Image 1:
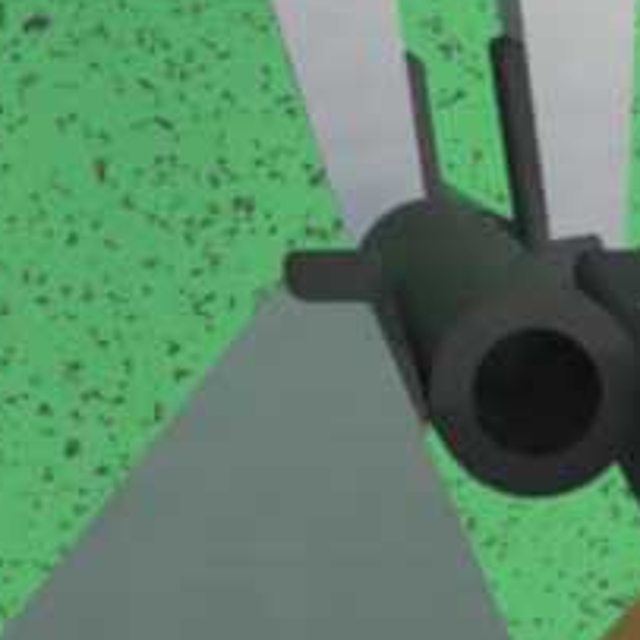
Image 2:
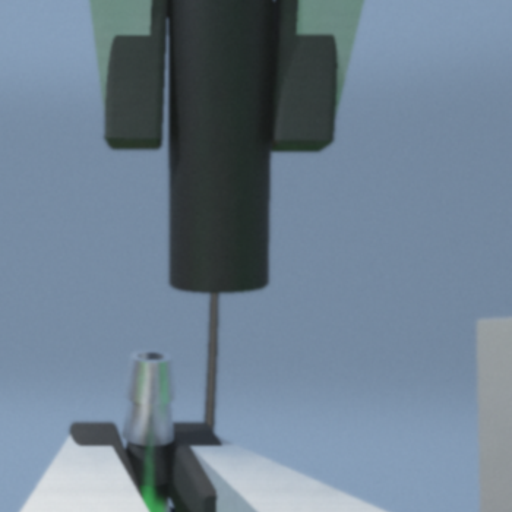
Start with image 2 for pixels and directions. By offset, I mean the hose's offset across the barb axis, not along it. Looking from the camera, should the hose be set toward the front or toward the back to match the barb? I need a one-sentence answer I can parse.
It should be set toward the back.
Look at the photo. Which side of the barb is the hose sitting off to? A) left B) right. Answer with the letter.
B
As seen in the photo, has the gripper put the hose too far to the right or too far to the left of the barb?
It has put it too far to the right.
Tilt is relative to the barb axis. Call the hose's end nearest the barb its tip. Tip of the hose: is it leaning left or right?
Right.
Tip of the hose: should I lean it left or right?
Left.
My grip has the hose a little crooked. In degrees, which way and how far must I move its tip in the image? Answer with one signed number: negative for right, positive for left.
2.8°
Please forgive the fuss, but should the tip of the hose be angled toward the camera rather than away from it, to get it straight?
No
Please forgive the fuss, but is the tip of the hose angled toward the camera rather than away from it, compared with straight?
Yes
